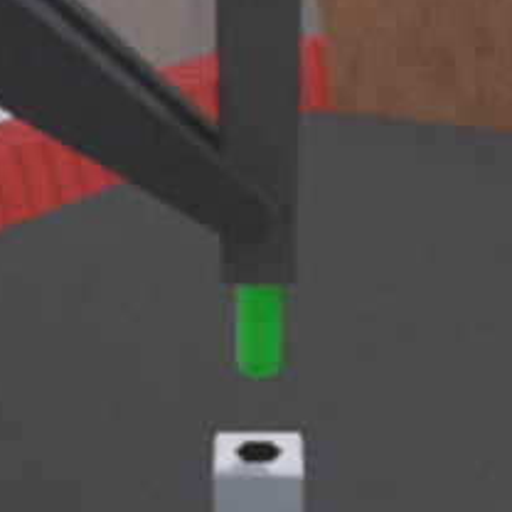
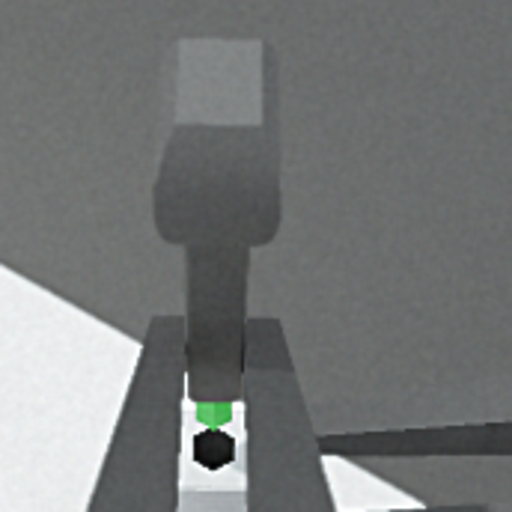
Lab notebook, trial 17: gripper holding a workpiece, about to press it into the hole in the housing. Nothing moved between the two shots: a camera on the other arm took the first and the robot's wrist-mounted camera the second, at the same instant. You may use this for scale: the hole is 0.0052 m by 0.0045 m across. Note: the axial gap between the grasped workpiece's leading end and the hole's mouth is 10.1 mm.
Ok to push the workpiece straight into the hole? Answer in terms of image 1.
Yes. It's lined up and straight, so slide it straight in.
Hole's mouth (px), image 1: x=258, y=451
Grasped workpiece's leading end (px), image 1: x=258, y=368
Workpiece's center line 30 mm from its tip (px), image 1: x=258, y=71
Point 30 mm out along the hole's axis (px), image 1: x=258, y=180
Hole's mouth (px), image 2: x=213, y=448
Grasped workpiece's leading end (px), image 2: x=213, y=411
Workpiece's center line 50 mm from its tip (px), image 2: x=218, y=135
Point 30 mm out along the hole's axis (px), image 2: x=215, y=323
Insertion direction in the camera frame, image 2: [0.00, 0.56, 0.83]
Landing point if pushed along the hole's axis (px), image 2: x=213, y=448
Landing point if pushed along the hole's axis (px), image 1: x=258, y=451
